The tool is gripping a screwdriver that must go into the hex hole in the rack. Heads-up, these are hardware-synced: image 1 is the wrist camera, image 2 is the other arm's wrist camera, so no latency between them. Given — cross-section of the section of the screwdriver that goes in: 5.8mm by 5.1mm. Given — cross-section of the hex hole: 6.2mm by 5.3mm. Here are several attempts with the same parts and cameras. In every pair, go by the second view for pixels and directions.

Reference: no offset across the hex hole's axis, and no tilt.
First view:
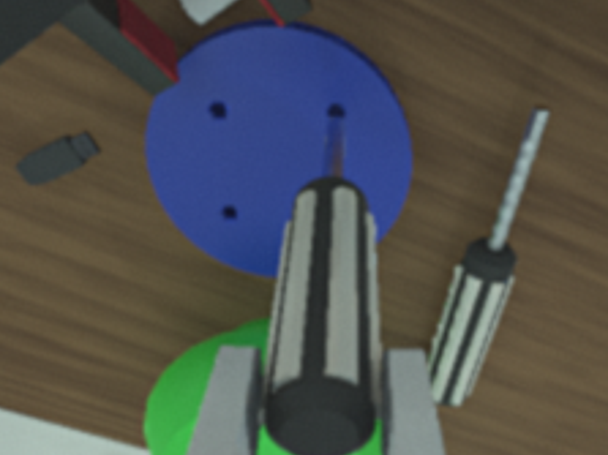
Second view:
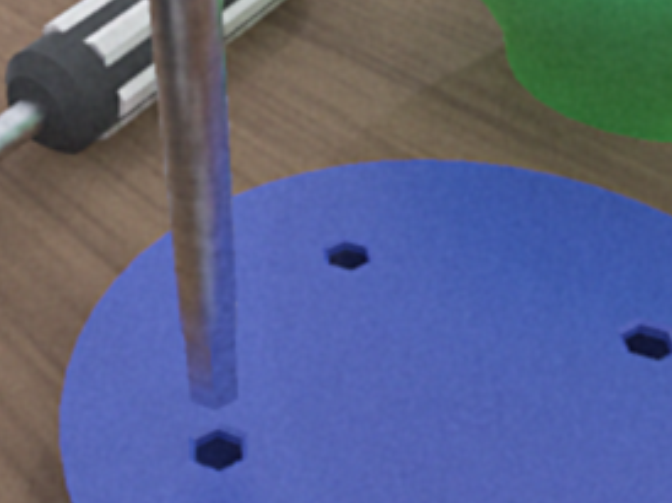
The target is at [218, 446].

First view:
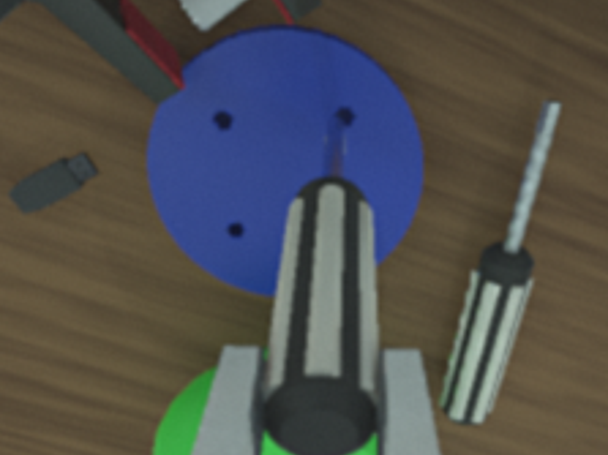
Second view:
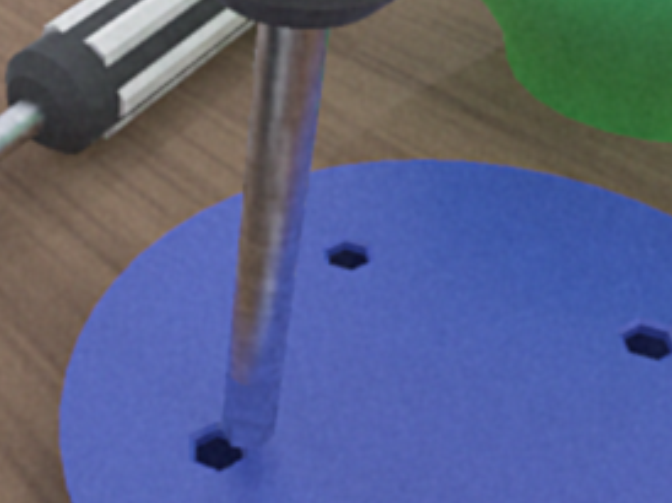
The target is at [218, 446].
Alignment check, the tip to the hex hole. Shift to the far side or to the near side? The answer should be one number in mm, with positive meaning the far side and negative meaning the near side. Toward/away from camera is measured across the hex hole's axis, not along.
0
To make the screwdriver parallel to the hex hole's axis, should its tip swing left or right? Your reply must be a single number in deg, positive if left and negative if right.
-6
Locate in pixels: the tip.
[247, 433]
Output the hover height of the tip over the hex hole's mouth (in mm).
2

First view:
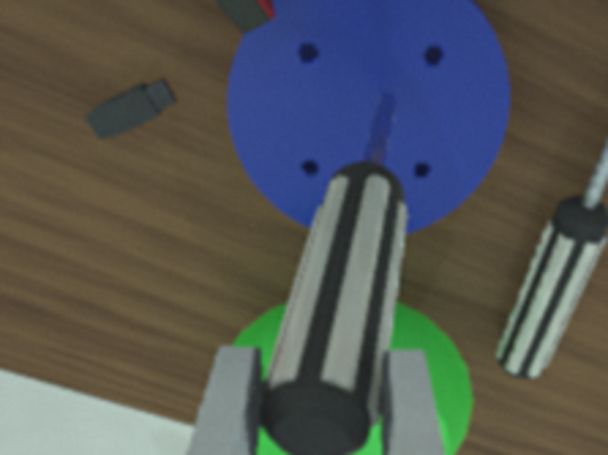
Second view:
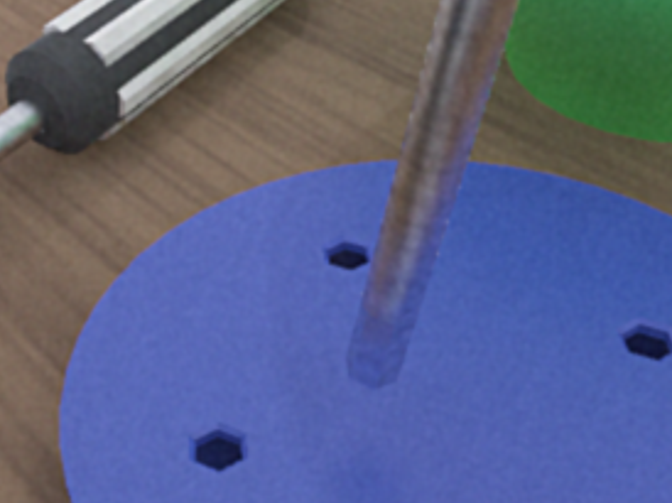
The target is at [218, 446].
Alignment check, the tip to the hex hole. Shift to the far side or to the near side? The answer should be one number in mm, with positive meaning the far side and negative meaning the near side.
-3
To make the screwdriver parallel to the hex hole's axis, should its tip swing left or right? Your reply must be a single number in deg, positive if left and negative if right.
-9
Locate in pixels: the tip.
[370, 371]
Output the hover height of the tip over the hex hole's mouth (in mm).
9

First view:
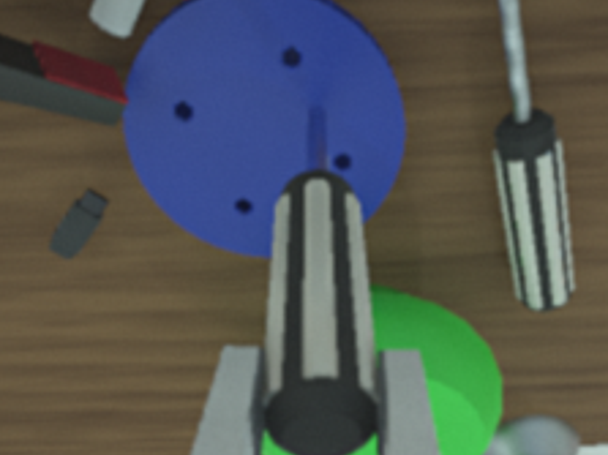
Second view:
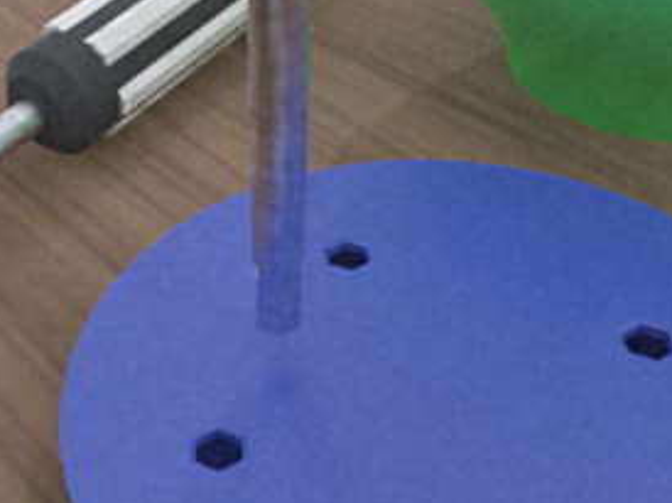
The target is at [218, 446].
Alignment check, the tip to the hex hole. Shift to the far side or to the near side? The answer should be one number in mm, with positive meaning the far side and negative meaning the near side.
-14
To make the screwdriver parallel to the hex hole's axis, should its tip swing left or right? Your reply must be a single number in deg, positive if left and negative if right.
-1
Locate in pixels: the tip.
[278, 320]
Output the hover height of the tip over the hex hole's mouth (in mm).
5

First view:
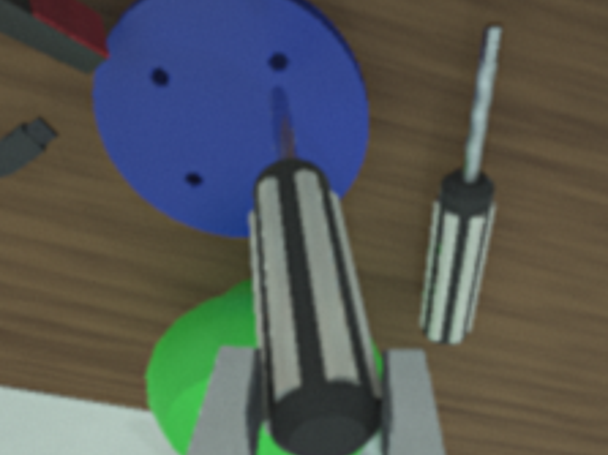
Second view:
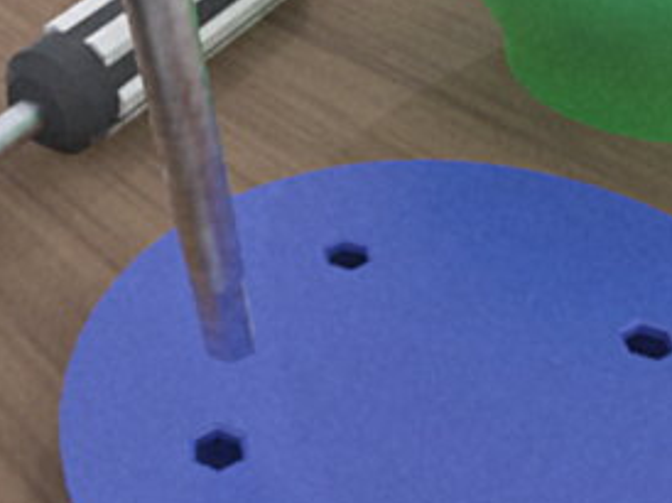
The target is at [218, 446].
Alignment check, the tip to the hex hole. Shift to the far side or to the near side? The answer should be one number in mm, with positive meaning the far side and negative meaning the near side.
-3
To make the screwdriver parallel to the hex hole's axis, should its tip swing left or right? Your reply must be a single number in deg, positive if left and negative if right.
7
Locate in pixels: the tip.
[232, 347]
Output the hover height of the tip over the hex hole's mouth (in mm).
12
